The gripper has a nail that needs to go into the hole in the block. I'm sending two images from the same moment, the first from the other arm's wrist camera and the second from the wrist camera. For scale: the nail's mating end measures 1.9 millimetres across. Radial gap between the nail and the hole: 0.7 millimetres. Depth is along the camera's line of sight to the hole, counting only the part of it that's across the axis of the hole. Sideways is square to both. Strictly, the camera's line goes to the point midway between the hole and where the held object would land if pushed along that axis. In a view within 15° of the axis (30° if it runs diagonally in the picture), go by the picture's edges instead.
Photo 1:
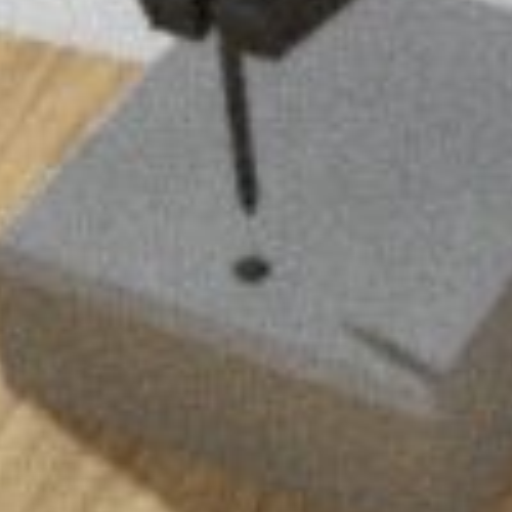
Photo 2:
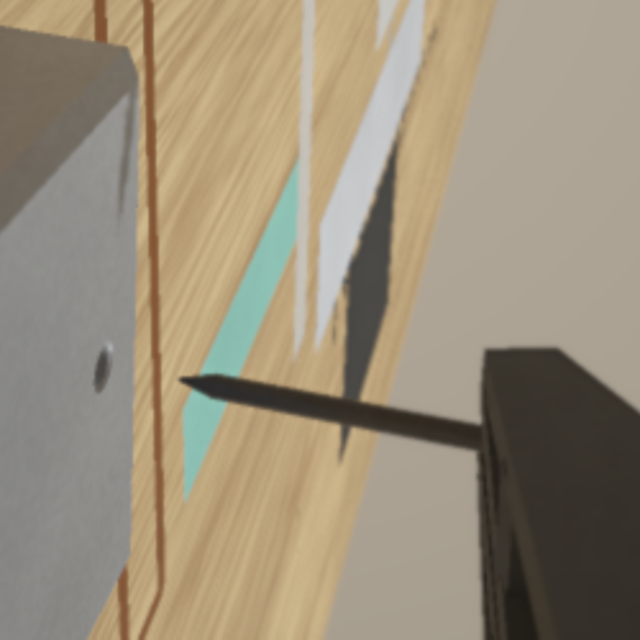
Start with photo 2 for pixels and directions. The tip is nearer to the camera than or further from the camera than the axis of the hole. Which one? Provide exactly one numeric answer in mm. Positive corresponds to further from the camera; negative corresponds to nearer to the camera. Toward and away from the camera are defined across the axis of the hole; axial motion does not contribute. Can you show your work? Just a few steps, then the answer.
Photo 2: tip at [178, 379], hole at [103, 367]
Photo 1: tip at [251, 219], hole at [253, 268]
Let g be the gap along the axis, d the offset away from photo 2's camera, and s the offset downward in photo 2
s ≈ -0.4 mm
In photo 2 it looks 5.7 mm out along the axis: 0.95 g + 0.3 d = 5.7
In photo 1 it looks 0.5 mm across the axis (right is positive): -0.97 d - 0.25 s = 0.5
Solving: g = 6.1 mm, d = -0.4 mm
Final answer: -0.4
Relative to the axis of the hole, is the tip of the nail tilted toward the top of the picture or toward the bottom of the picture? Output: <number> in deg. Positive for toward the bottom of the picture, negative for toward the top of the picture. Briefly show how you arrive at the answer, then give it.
Tip at [178, 379]
20 mm back along its center line: [446, 431]
If it were straight, that would be at [444, 443]
The difference has a component of 12.3 px toward the top of the picture
At about 15.15 px/mm, that's 12.3 / 15.15 = 0.8 mm
Its tail end leans asin(0.8 / 20) = 2° that way, so its tip points toward the bottom of the picture
Final answer: 2
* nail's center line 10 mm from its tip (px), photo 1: [240, 135]
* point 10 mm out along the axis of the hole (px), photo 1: [239, 184]
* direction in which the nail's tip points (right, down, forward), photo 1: [0.04, 0.78, 0.62]
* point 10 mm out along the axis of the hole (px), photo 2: [228, 397]
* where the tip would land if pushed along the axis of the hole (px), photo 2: [103, 361]
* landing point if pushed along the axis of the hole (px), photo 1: [259, 270]
